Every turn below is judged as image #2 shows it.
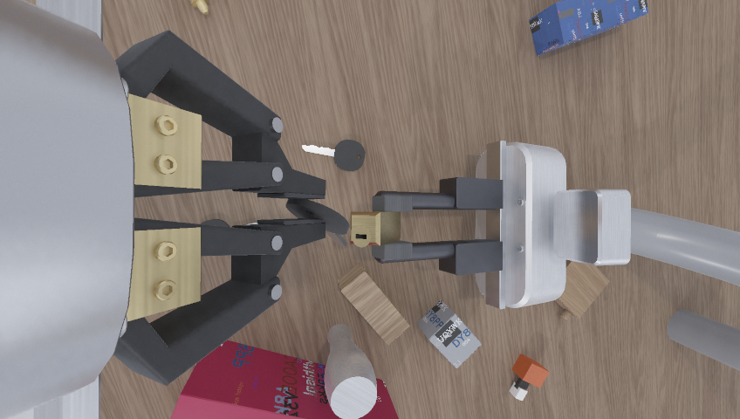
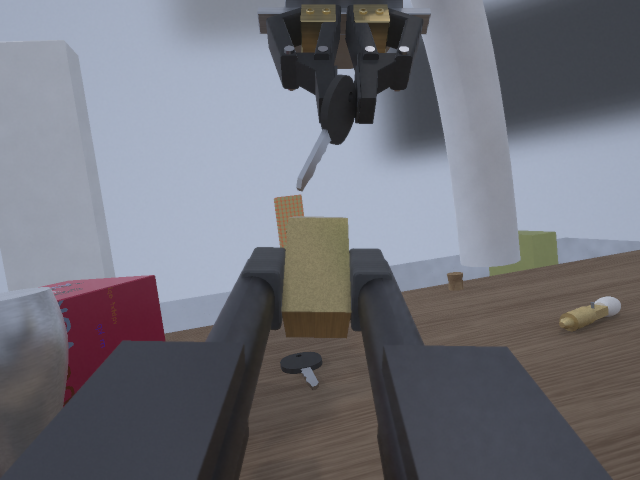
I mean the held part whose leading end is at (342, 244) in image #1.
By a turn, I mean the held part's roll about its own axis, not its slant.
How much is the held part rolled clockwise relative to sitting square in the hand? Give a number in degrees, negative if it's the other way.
-17

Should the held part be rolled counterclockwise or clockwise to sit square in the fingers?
clockwise
